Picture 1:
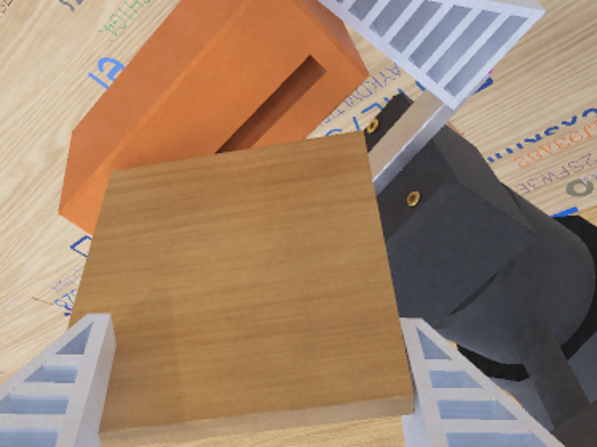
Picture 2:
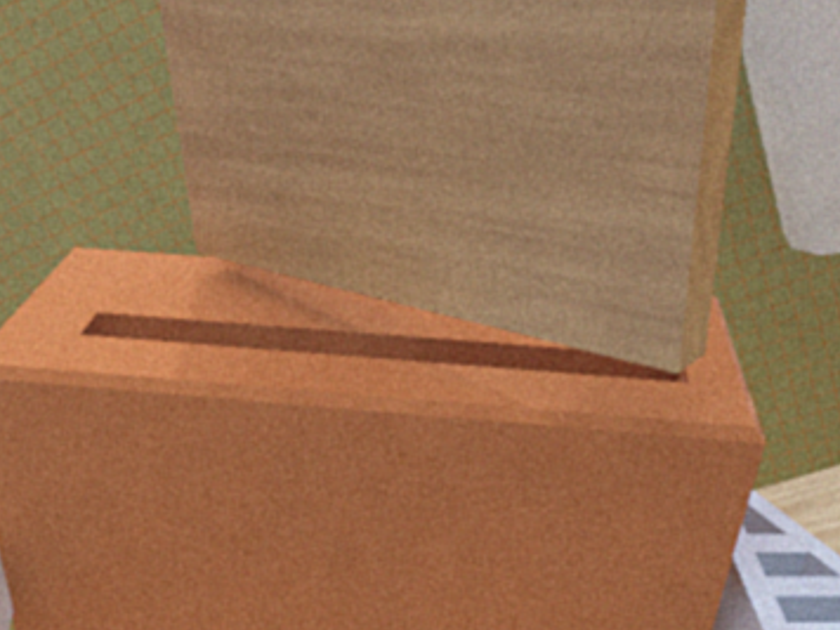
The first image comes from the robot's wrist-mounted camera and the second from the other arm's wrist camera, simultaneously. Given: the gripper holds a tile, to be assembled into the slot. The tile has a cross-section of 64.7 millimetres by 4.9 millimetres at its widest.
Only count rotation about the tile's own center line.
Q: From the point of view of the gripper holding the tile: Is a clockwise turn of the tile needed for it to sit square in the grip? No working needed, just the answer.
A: Yes
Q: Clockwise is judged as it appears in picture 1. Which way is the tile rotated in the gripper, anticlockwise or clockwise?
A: Anticlockwise
